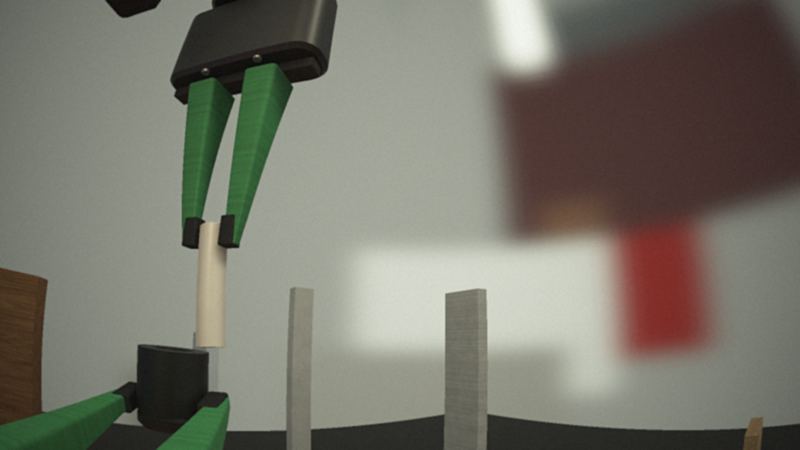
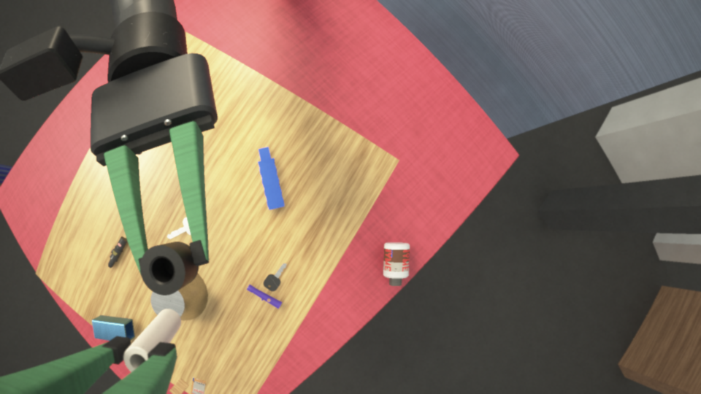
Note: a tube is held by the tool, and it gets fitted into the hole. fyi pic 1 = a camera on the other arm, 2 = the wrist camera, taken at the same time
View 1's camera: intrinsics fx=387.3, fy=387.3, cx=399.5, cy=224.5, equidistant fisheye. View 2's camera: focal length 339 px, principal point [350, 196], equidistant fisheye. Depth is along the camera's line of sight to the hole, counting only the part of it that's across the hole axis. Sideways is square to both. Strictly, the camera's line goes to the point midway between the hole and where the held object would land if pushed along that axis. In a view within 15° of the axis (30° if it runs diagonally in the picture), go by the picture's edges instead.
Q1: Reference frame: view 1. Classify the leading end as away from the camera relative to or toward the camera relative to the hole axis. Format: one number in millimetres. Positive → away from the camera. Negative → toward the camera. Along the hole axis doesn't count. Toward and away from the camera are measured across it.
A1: 24.2
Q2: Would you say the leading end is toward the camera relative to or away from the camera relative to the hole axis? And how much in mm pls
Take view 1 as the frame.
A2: away, 24.2 mm
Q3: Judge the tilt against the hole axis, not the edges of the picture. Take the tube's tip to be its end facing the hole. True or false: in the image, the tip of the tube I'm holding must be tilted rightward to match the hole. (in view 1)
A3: False
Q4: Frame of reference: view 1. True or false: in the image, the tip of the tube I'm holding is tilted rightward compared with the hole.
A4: True
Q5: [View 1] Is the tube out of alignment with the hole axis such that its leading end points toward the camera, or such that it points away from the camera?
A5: toward
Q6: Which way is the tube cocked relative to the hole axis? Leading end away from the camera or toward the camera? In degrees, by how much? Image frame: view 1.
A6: toward, 5 deg
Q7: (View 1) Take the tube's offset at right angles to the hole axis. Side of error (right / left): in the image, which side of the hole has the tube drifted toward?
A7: Right
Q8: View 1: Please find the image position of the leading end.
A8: [211, 347]
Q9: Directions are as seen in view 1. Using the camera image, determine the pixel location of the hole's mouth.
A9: [173, 349]
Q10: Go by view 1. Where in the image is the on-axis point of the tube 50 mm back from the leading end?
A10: [213, 240]
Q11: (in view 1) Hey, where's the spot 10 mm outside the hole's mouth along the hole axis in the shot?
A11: [174, 323]
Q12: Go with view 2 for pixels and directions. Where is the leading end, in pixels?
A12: [169, 320]
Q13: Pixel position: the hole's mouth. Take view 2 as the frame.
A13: [161, 270]
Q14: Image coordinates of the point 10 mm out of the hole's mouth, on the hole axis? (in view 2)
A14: [155, 273]
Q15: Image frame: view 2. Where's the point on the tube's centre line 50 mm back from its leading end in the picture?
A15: [142, 355]
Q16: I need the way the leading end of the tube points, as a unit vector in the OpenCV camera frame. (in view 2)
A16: [-0.25, 0.02, 0.97]
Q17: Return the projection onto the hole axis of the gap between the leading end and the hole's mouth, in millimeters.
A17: 0.9 mm
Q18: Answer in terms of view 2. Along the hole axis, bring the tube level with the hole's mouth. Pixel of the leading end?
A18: [170, 320]
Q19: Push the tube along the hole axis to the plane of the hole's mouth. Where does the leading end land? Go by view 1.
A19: [211, 349]
